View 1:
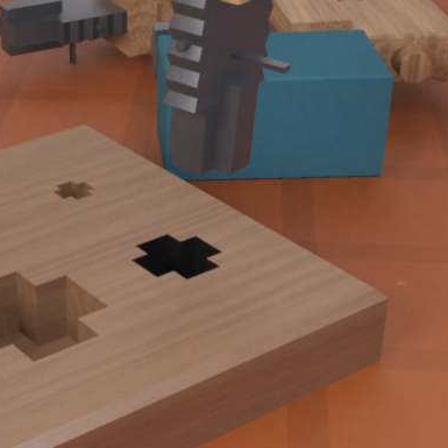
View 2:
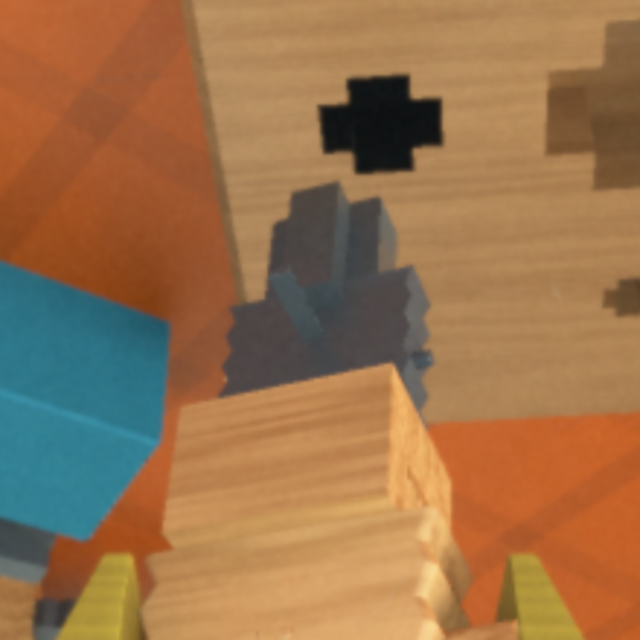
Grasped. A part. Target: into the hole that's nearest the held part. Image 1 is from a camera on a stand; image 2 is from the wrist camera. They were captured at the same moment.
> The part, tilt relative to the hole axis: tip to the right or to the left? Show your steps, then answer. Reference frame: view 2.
Tip at (335, 225)
30 mm back along its center line: (319, 441)
If it were straight, that would be at (336, 443)
The difference has a component of 17.6 px to the left
At about 10.36 px/mm, that's 17.6 / 10.36 = 1.7 mm
Its rear end leans asin(1.7 / 30) = 3° that way, so its tip points to the right
Final answer: Right
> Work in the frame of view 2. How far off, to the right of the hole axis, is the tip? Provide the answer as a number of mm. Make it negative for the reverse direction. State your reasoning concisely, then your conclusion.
Tip at (335, 225), hole at (381, 126)
Gap along the axis ≈ 16.9 mm
Pushed straight in, it lands at (334, 122)
Its miss has a component of 46.4 px to the left
Scale that way ≈ 8.71 px/mm
Offset = 46.4 / 8.71 = 5.3 mm
Final answer: -5.3
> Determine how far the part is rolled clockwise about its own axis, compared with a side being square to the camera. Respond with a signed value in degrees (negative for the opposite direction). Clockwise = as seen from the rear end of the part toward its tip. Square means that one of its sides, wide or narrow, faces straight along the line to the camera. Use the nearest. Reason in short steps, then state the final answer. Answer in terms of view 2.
Across its tip, its midline runs from (285, 237) to (386, 213)
Square to the camera, that would run from (281, 221) to (389, 229)
So it's rolled about 24° anticlockwise
Final answer: -24
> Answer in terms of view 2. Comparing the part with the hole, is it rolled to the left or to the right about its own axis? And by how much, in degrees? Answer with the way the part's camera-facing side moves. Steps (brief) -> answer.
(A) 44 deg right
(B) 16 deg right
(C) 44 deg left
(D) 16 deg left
Across its tip, its midline runs from (285, 237) to (386, 213)
Matched to the hole, that would run from (281, 227) to (389, 224)
So it's rolled about 16° to the left
Final answer: D
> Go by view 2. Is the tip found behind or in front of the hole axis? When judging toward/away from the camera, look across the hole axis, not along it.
In front
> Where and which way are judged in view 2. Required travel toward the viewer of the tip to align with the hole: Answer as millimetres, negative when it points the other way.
-0.7
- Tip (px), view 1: (208, 159)
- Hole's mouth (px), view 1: (177, 256)
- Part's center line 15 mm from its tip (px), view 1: (216, 73)
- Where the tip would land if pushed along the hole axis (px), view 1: (204, 249)
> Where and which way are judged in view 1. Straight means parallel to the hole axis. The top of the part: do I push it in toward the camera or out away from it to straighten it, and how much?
In toward the camera, 2 degrees
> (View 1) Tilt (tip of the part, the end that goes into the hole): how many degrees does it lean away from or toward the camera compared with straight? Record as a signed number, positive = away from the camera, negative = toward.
-2°
